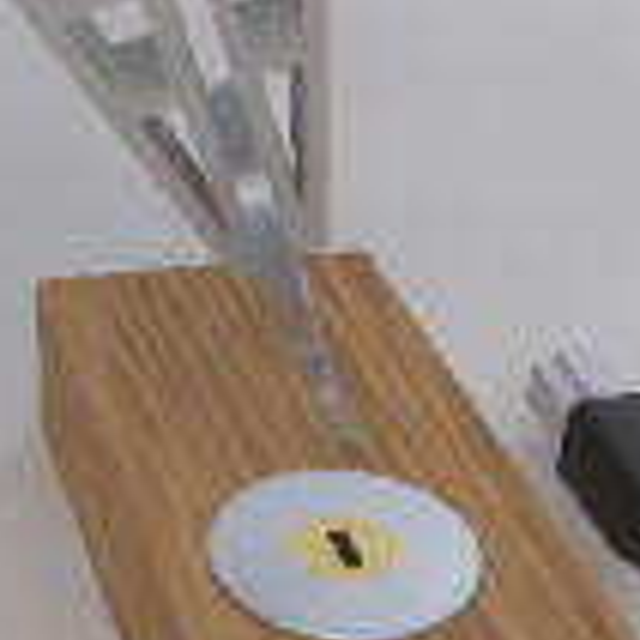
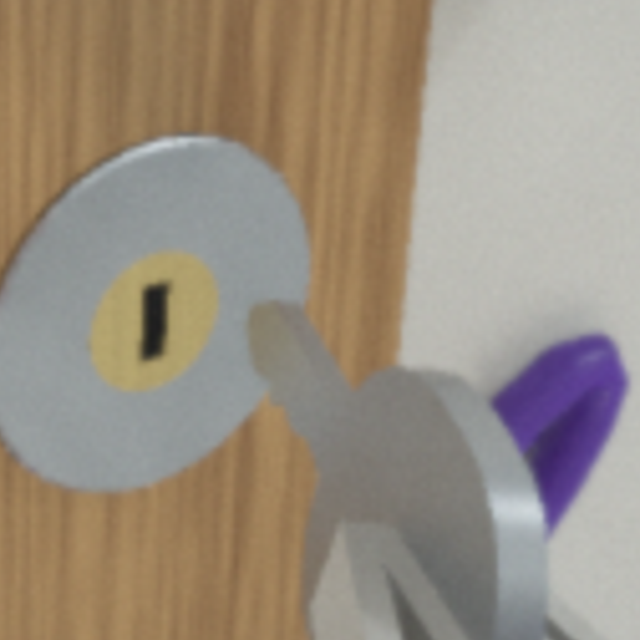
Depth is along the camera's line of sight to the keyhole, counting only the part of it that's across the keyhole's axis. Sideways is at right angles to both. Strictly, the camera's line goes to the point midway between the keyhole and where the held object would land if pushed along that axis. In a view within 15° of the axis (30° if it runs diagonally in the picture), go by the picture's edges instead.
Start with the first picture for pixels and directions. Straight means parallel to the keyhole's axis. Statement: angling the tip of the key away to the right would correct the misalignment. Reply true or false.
false
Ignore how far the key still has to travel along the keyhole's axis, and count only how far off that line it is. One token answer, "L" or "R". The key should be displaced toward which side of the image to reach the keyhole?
R
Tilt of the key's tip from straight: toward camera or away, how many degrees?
Away, 14°
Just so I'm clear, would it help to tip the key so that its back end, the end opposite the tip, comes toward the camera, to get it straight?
No
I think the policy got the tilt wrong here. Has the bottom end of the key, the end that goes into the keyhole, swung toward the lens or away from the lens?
away
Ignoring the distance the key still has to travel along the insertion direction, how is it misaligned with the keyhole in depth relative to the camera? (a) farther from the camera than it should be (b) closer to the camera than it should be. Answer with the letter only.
a
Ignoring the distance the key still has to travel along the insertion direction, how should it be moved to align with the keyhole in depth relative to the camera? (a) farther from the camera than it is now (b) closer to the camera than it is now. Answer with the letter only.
b
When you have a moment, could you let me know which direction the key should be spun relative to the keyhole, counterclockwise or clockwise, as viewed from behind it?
Counterclockwise
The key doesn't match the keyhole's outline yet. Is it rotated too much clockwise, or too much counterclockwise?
It's rotated too much clockwise.
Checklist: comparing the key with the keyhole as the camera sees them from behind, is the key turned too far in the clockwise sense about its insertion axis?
Yes
